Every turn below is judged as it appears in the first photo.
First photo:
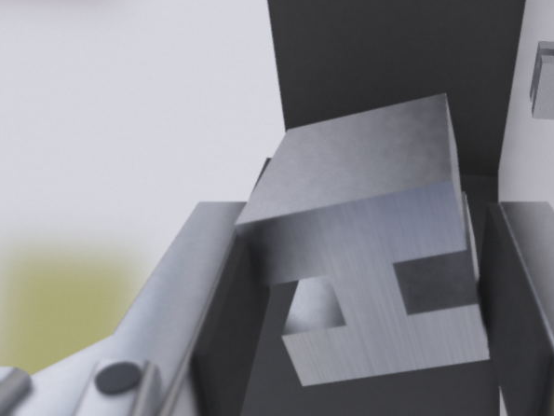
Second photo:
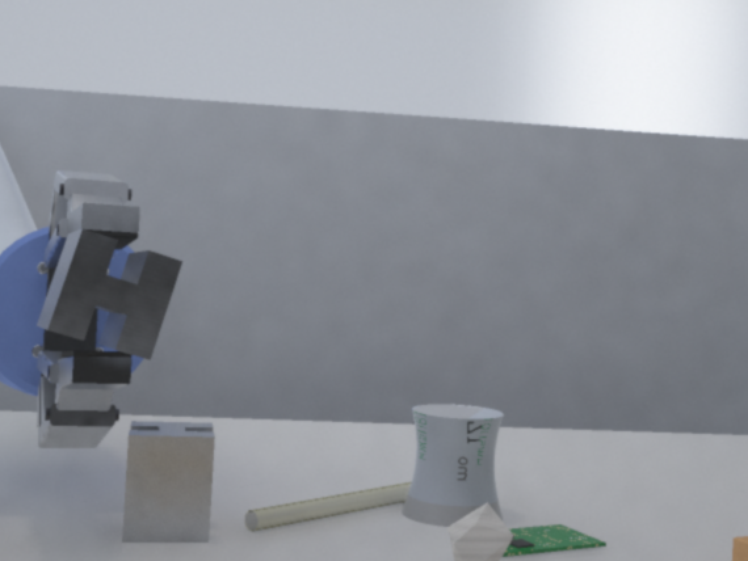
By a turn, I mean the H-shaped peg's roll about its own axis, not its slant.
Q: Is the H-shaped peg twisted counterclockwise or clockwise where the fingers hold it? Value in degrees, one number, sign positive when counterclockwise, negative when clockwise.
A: 15

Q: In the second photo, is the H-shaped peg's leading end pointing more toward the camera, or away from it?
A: toward

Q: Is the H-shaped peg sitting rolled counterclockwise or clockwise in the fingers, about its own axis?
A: counterclockwise
